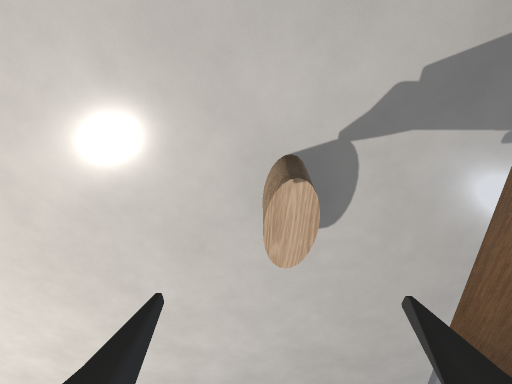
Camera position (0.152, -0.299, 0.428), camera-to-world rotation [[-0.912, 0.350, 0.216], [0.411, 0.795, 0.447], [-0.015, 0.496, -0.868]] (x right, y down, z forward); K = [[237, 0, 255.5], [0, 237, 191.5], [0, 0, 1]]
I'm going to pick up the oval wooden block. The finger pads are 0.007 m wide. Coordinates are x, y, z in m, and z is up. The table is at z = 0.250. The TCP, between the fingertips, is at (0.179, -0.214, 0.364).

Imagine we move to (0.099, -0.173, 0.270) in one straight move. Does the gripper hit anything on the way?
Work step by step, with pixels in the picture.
Path of the gripper's tip: (282, 298) to (388, 196)
Height above the table: 0.114 m to 0.020 m
After 0.100 m, a finger hits the oval wooden block at (300, 207).
Answer: Yes.
